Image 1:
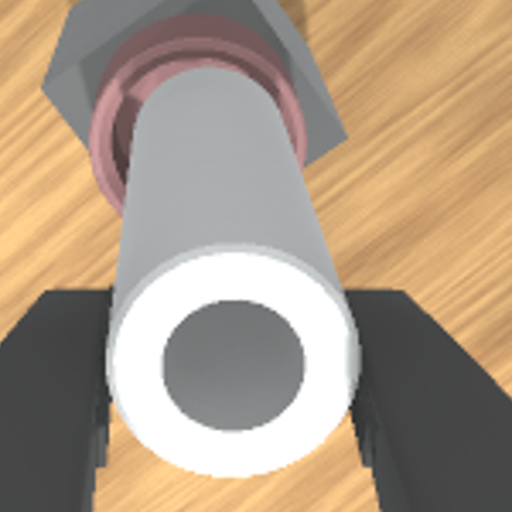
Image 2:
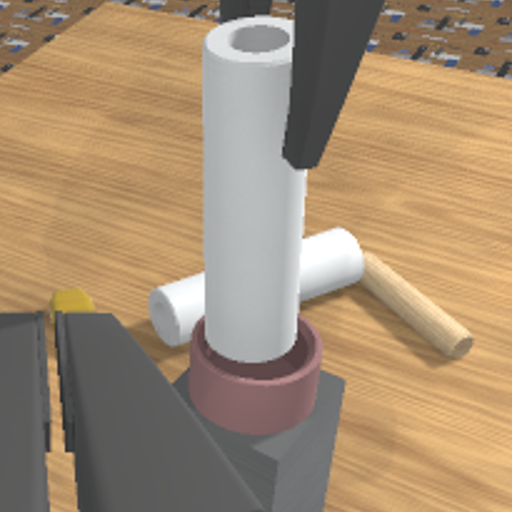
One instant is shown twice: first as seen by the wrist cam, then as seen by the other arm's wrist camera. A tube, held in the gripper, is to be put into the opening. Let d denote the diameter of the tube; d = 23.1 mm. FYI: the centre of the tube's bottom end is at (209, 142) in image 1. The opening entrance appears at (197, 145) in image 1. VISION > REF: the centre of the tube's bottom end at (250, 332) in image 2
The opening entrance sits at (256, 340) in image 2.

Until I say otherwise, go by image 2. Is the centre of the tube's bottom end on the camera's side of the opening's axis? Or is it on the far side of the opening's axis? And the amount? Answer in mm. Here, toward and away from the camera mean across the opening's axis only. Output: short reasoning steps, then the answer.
Image 2: leading end at (250, 332), opening at (256, 340)
Image 1: leading end at (209, 142), opening at (197, 145)
Let g be the gap along the axis, d the offset away from image 2's camera, and s the offset to the right in image 2
s ≈ -1.7 mm
In image 2 it looks 2.0 mm out along the axis: 0.76 g + 0.65 d = 2.0
In image 1 it looks 1.8 mm across the axis (right is positive): 0.85 d - 0.52 s = 1.8
Solving: g = 1.7 mm, d = 1.1 mm
So: 1.1 mm to the far side
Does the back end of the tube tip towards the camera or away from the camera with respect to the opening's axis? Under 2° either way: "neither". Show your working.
Leading end at (250, 332)
50 mm back along its center line: (254, 170)
If it were straight, that would be at (265, 167)
The difference has a component of 3.0 px towards the camera
At about 2.27 px/mm, that's 3.0 / 2.27 = 1.3 mm
Its back end leans asin(1.3 / 50) = 1° that way, so its leading end points away from the camera
So: neither
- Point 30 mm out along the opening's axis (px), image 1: (201, 214)
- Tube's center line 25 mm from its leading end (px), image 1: (214, 188)
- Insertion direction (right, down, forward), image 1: [0.00, -0.37, 0.93]
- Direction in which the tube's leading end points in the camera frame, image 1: [0.00, -0.31, 0.95]
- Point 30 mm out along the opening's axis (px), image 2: (265, 247)
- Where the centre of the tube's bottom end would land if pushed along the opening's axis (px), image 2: (249, 337)
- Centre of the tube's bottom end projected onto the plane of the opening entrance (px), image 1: (209, 139)
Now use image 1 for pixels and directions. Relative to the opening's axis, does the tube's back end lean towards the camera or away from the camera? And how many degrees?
3° towards
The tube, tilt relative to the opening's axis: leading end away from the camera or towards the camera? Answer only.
Away
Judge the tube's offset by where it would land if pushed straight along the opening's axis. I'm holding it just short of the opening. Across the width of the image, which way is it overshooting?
To the right.
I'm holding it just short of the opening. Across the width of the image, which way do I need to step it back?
To the left.
